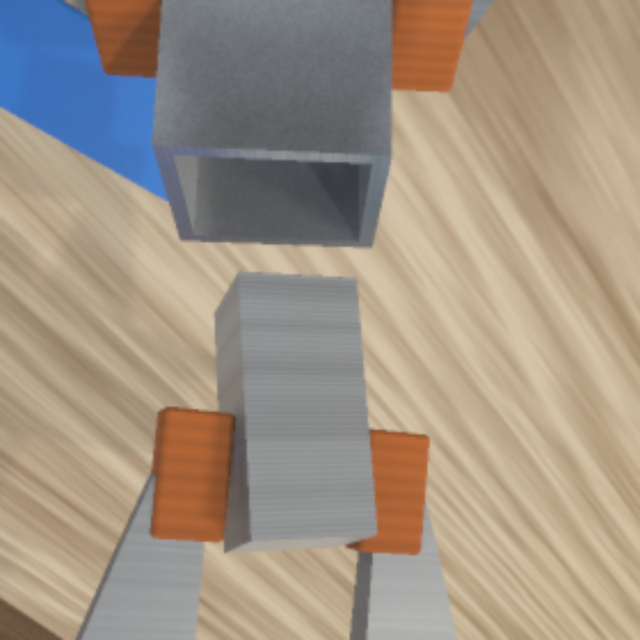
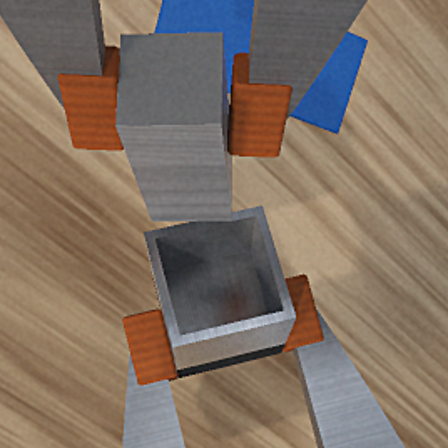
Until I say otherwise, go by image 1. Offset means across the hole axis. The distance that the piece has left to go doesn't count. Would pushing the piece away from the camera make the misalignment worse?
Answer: Yes

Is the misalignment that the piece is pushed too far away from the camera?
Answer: Yes

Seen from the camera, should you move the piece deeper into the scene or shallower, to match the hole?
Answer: Shallower

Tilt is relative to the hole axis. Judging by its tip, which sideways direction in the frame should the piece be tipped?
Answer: Right

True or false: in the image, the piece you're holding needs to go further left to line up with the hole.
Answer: True

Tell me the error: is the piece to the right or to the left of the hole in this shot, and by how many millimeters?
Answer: To the right, 1.3 millimeters

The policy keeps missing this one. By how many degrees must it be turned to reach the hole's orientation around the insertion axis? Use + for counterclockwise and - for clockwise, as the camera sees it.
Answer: 16°

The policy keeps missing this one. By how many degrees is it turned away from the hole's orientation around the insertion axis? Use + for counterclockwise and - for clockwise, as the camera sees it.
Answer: -16°
